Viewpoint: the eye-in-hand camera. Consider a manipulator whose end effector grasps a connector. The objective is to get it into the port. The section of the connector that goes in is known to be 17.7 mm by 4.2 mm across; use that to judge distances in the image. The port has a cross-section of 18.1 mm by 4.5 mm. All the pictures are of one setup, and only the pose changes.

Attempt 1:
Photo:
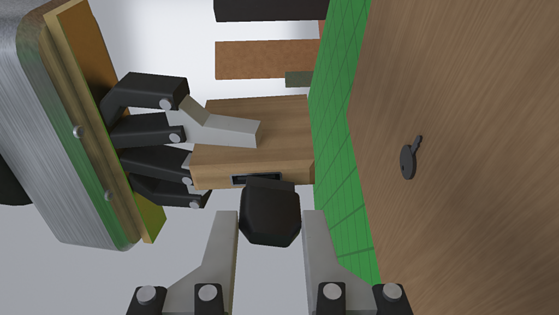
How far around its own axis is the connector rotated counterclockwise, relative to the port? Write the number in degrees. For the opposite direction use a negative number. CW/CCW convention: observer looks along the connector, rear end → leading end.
-15

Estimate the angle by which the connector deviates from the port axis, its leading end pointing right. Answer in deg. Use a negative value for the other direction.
-1

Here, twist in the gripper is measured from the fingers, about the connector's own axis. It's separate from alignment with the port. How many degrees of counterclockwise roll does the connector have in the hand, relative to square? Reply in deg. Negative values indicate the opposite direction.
-11

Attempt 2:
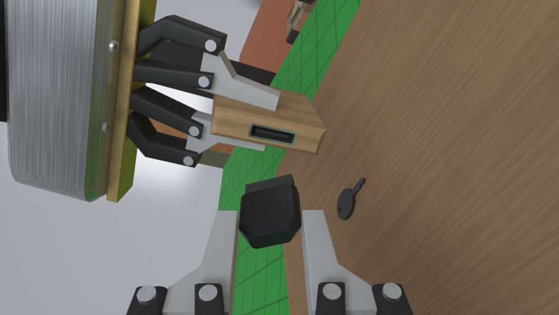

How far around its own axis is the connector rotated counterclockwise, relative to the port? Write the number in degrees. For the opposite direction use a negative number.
32

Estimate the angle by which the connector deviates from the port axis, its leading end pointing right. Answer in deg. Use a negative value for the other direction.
8

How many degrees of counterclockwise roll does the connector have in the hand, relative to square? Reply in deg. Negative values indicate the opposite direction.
17

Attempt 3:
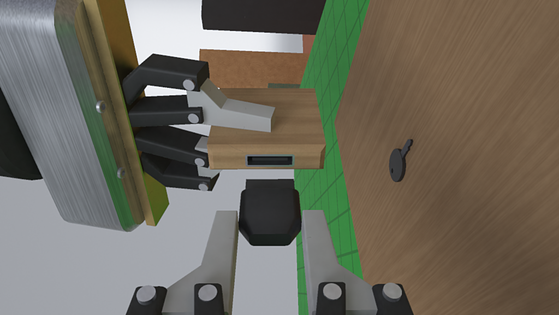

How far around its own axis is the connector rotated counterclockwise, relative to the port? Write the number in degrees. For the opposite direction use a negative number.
0

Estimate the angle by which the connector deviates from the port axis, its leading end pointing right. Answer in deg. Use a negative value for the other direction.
0

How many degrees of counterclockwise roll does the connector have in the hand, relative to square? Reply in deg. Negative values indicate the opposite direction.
0

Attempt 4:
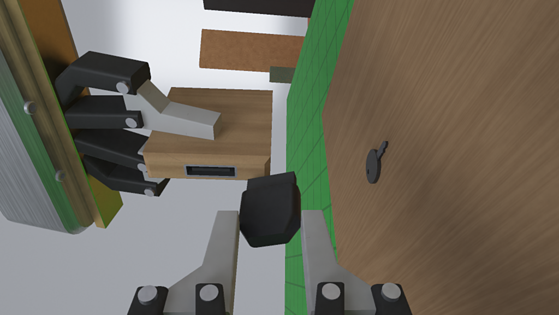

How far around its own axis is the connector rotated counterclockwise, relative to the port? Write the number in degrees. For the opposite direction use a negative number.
17

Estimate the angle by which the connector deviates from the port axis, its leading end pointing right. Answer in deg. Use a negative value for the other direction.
1

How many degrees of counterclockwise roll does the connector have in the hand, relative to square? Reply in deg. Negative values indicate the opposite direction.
16

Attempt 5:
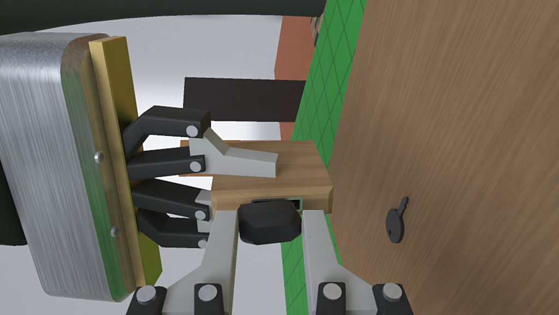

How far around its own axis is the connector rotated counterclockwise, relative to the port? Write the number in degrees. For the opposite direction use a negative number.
2

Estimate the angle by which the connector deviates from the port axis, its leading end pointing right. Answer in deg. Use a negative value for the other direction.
-5

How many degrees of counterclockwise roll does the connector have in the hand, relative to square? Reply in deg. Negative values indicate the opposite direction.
3

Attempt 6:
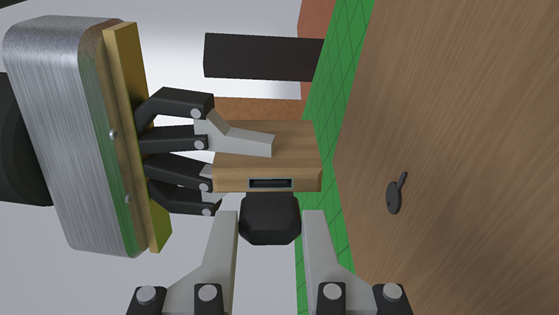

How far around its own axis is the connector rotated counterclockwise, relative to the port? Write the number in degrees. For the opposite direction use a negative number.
0

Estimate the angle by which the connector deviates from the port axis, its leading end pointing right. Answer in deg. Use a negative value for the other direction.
0

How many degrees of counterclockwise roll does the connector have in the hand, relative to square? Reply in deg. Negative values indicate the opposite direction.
0

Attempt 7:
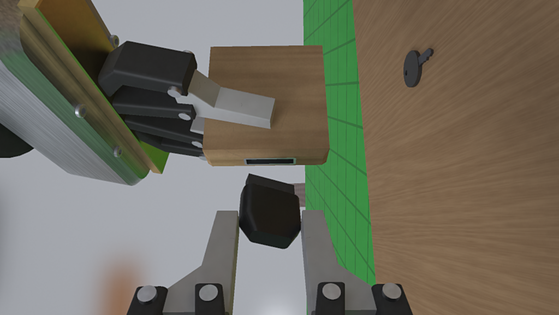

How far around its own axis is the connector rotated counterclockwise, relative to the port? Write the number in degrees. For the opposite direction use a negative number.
-21

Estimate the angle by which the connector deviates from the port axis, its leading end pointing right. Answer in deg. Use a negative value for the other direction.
0

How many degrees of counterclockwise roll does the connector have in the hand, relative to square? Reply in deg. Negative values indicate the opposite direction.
-19

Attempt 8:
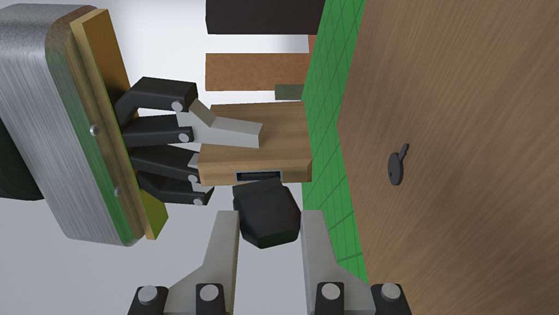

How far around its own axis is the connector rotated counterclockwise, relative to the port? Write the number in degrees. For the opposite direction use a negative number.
-3

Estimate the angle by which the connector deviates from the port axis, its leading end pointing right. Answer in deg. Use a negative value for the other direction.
-16

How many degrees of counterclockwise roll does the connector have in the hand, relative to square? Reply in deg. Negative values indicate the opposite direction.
0
